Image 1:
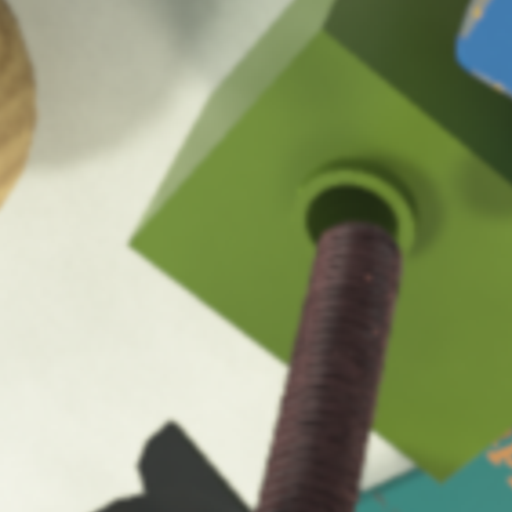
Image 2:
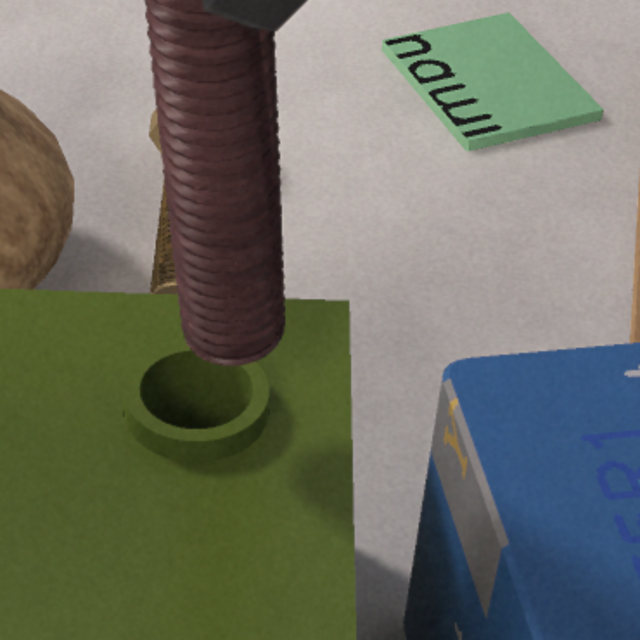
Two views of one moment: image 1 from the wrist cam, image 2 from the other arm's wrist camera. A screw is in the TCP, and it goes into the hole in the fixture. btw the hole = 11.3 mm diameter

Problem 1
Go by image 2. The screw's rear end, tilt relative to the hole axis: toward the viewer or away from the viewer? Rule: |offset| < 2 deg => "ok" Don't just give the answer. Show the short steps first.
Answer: Leading end at [233, 328]
30 mm back along its center line: [215, 86]
If it were straight, that would be at [241, 56]
The difference has a component of 26.5 px toward the viewer
At about 6.87 px/mm, that's 26.5 / 6.87 = 3.9 mm
Its rear end leans asin(3.9 / 30) = 7° that way, so its leading end points away from the viewer
So: toward

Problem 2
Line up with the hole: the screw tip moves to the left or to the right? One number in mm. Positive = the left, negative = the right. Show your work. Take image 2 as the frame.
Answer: Leading end at [233, 328], hole at [196, 388]
Gap along the axis ≈ 9.0 mm
Pushed straight in, it lands at [231, 396]
Its miss has a component of 35.9 px to the right
Scale that way ≈ 10.09 px/mm
Offset = 35.9 / 10.09 = 3.6 mm
So: 3.6

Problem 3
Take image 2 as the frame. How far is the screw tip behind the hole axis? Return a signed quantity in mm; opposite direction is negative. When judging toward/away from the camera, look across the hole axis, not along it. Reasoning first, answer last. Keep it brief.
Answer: Image 2: leading end at [233, 328], hole at [196, 388]
Image 1: leading end at [360, 254], hole at [352, 225]
Let g be the gap along the axis, d the offset away from image 2's camera, and s the offset to the right in image 2
s ≈ 3.6 mm
In image 2 it looks 5.7 mm out along the axis: 0.72 g + 0.7 d - 0.01 s = 5.7
In image 1 it looks 2.0 mm across the axis (right is positive): -0.95 d + 0.32 s = 2.0
Solving: g = 8.8 mm, d = -0.9 mm
So: -0.9
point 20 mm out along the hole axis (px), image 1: [313, 325]
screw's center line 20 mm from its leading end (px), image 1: [333, 382]
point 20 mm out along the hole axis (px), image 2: [197, 231]
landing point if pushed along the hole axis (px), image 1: [376, 211]
